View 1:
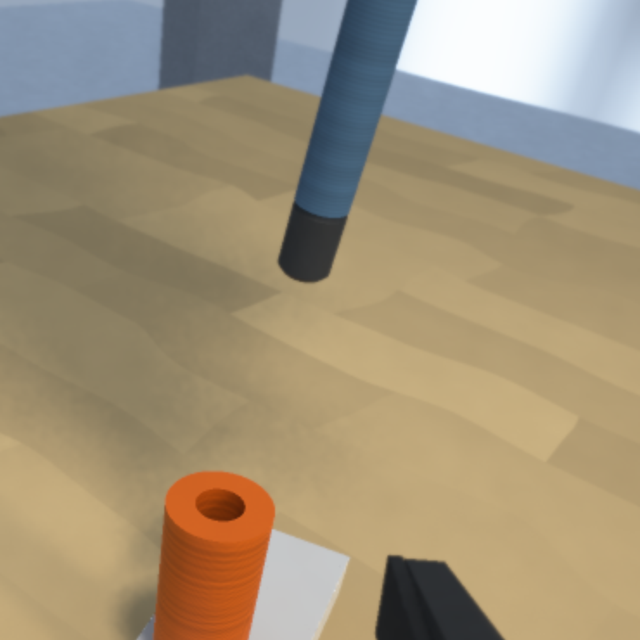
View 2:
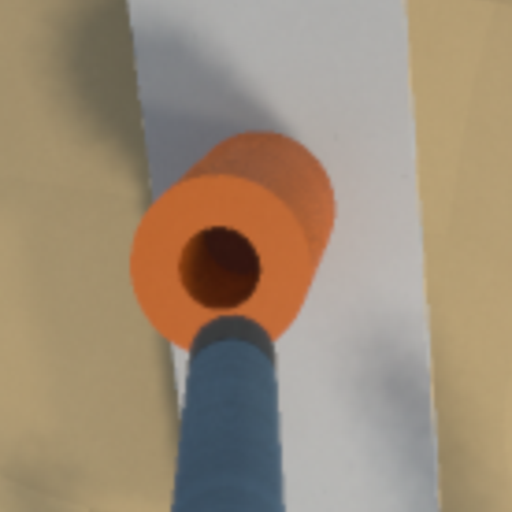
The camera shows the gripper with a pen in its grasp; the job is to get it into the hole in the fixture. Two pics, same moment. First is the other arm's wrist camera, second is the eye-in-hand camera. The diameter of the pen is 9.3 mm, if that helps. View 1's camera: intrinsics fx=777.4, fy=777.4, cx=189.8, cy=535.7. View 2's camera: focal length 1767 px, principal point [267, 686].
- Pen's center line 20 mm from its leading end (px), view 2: [231, 407]

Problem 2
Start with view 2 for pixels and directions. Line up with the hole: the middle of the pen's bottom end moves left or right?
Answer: Left

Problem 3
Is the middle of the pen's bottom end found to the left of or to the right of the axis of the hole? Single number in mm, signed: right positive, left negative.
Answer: 8.4
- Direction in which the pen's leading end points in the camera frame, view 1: [-0.17, 0.68, 0.72]

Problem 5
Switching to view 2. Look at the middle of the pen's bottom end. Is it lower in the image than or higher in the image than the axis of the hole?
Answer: Higher
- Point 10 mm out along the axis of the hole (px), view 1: [225, 469]
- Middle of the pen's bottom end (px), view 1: [302, 272]
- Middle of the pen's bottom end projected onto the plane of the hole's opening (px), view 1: [255, 517]
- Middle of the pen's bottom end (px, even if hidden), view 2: [232, 355]
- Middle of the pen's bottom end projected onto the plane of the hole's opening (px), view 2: [280, 262]
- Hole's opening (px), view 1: [220, 504]
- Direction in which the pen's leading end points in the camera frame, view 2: [-0.01, -0.42, 0.91]
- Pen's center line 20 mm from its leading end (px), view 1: [337, 153]
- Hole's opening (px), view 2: [219, 268]
